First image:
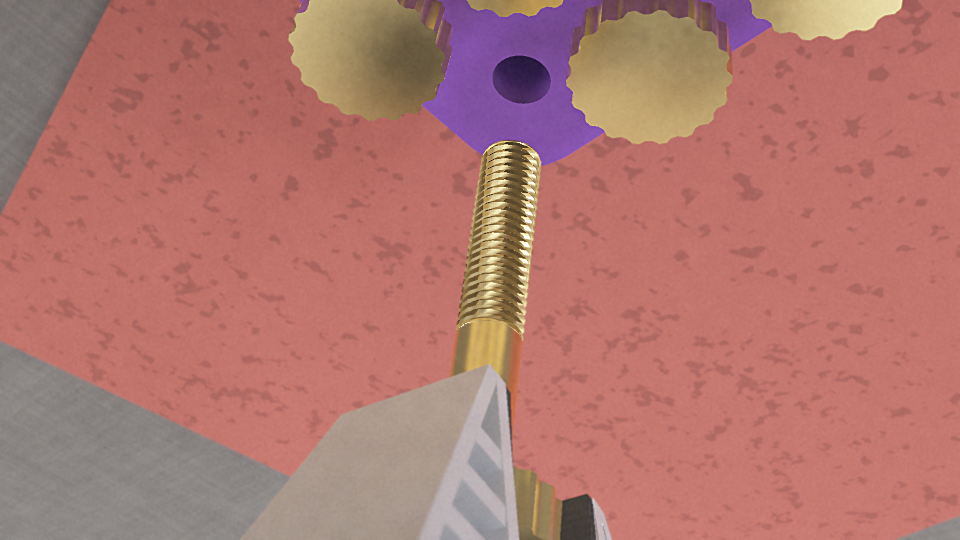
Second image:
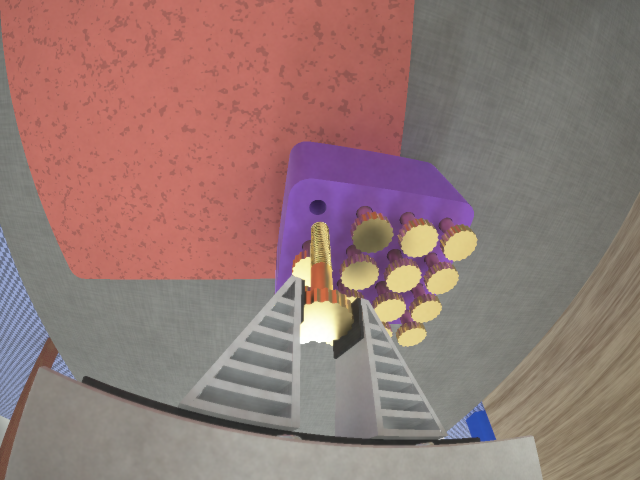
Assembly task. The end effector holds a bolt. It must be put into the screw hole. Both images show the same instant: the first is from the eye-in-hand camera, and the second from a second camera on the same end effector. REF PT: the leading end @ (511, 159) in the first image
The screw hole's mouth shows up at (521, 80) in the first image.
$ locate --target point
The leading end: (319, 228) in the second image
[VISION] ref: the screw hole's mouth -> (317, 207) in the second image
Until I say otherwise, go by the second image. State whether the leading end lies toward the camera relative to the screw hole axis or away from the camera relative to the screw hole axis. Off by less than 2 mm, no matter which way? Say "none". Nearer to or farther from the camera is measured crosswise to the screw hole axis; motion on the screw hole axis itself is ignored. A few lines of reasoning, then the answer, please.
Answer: The second image: leading end at (319, 228), screw hole at (317, 207)
The first image: leading end at (511, 159), screw hole at (521, 80)
Let g be the gap along the axis, d the offset away from the second image's camera, and s the offset to the right in the second image
s ≈ -0.5 mm
In the second image it looks 9.5 mm out along the axis: 0.49 g + 0.87 d = 9.5
In the first image it looks 10.4 mm out along the axis: 0.6 g - 0.74 d - 0.29 s = 10.4
Solving: g = 18.0 mm, d = 0.8 mm
Answer: none
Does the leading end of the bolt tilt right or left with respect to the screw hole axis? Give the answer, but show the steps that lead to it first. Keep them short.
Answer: Leading end at (319, 228)
50 mm back along its center line: (322, 311)
If it were straight, that would be at (331, 314)
The difference has a component of 8.7 px left
At about 3.13 px/mm, that's 8.7 / 3.13 = 2.8 mm
Its tail end leans asin(2.8 / 50) = 3° that way, so its leading end points right
Answer: Right
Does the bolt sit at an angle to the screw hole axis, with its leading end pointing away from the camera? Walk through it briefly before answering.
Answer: Leading end at (319, 228)
50 mm back along its center line: (322, 311)
If it were straight, that would be at (331, 314)
The difference has a component of 3.6 px toward the camera
At about 2.07 px/mm, that's 3.6 / 2.07 = 1.7 mm
Its tail end leans asin(1.7 / 50) = 2° that way, so its leading end points away from the camera
Answer: Yes
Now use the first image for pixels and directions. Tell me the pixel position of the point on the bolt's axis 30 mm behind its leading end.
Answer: (488, 345)
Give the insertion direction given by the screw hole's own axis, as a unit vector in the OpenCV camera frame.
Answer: [0.14, -0.73, 0.67]
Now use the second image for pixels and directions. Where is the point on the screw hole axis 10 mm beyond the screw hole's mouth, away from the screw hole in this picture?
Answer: (319, 218)
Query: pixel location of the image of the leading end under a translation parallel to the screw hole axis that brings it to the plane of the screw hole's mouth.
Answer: (317, 208)
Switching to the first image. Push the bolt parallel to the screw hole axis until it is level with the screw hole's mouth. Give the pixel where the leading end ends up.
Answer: (526, 78)
